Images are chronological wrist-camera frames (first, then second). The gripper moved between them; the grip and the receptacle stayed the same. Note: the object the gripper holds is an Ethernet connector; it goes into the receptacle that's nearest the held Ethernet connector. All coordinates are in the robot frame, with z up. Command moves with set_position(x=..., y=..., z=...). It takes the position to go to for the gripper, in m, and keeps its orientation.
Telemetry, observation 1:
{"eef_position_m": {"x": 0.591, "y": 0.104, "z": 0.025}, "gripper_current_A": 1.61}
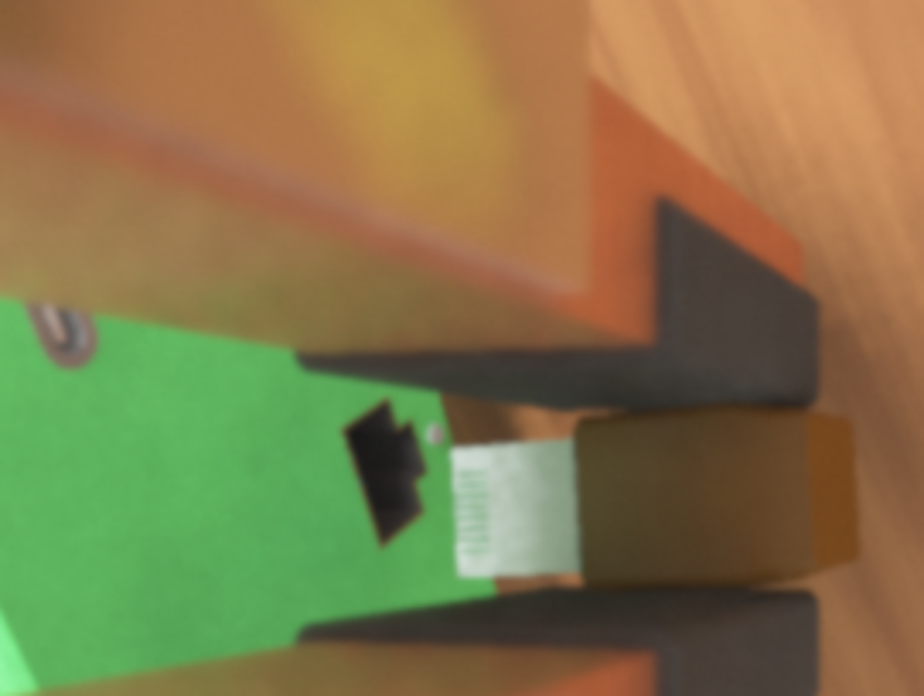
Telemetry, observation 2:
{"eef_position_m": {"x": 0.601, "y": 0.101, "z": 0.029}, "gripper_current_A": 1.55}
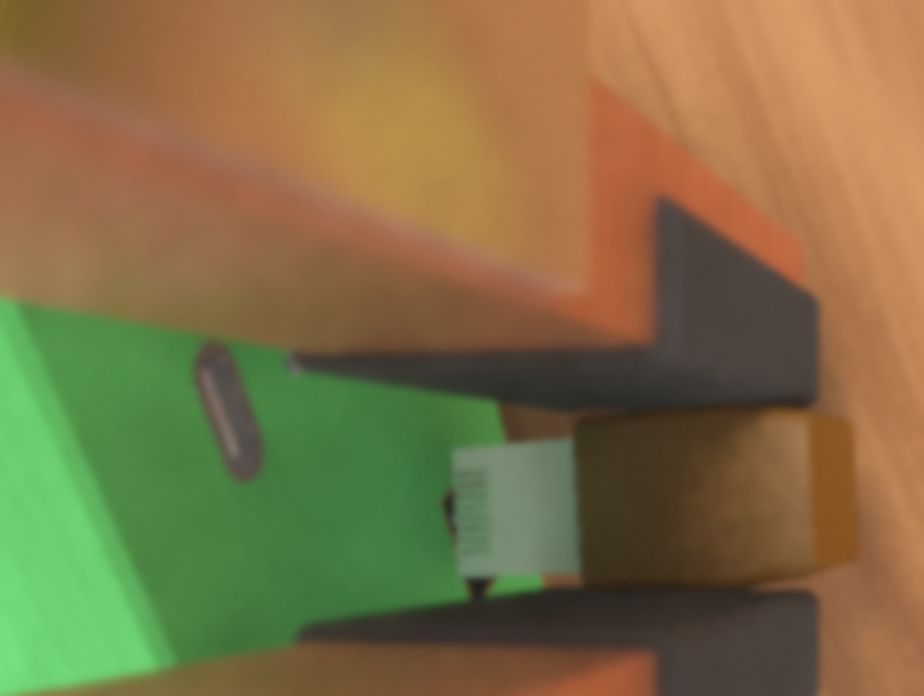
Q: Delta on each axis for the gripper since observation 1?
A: {"x": 0.010, "y": -0.003, "z": 0.004}
